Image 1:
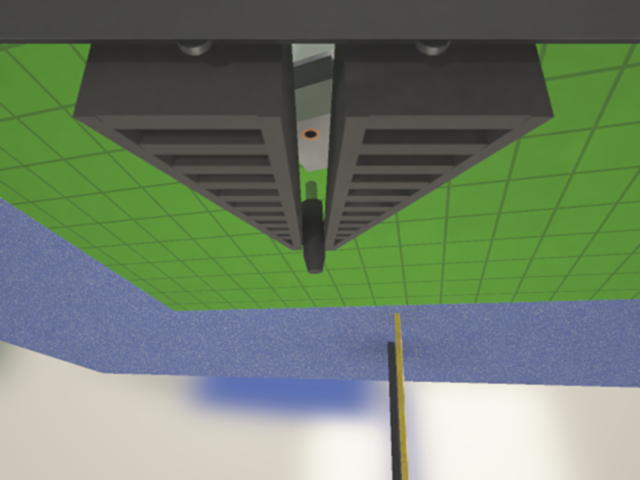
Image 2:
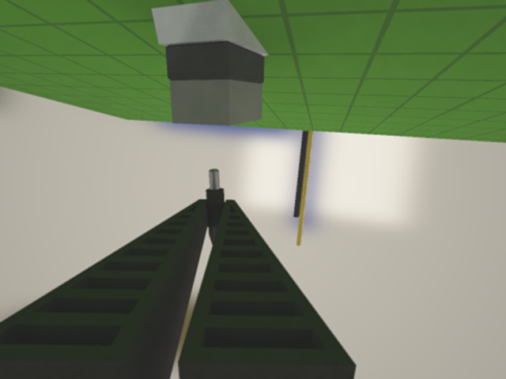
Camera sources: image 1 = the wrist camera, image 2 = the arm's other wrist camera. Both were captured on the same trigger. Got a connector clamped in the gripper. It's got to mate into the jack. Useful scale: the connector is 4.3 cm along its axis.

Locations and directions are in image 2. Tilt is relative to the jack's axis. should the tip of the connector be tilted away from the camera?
no
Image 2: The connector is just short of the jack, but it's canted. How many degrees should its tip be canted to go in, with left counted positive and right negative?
-2°
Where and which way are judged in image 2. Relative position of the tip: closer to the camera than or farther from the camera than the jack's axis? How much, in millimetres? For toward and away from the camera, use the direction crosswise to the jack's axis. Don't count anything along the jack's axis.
Farther, 3.6 mm
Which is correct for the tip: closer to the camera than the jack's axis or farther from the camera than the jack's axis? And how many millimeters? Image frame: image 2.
Farther, 3.6 mm
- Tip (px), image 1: (310, 182)
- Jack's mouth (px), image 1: (310, 134)
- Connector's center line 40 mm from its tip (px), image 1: (314, 264)
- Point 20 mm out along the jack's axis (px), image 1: (310, 171)
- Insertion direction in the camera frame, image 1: [-0.01, -0.94, 0.34]
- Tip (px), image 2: (213, 169)
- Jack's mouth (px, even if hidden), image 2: (211, 122)
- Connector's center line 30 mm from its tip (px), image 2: (216, 223)
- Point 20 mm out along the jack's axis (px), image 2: (212, 163)
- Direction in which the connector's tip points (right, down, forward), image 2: [-0.03, -0.97, -0.25]
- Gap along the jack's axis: 24.0 mm
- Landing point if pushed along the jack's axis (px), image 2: (212, 122)
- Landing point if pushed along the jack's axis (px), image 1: (310, 138)
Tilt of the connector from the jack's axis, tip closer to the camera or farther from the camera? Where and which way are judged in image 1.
Farther
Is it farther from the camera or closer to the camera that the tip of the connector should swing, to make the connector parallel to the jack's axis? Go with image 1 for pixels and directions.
Closer
